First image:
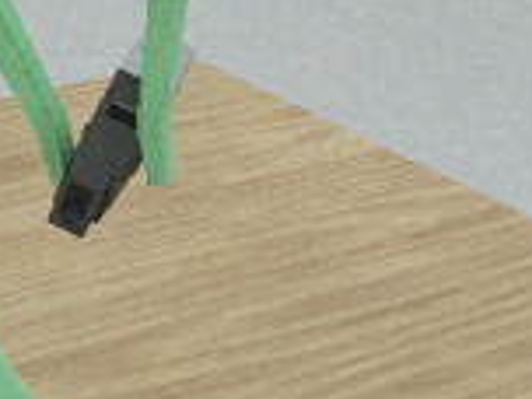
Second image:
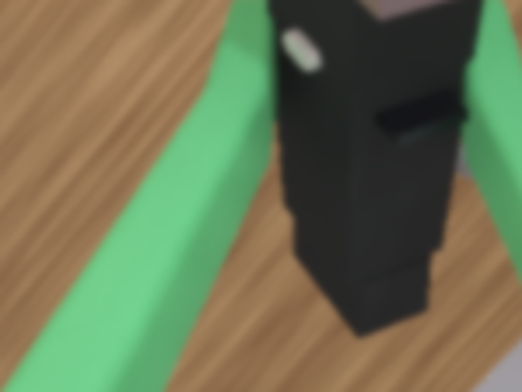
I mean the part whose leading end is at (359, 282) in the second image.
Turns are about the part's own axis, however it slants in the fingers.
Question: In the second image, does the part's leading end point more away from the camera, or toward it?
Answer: away
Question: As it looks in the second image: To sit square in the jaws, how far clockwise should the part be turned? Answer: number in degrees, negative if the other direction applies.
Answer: 30
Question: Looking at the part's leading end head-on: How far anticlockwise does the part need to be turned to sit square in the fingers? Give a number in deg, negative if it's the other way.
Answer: 30
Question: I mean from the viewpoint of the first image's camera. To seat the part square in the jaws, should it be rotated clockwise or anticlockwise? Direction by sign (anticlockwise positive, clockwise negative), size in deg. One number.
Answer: 30
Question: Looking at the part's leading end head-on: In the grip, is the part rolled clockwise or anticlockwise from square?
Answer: clockwise
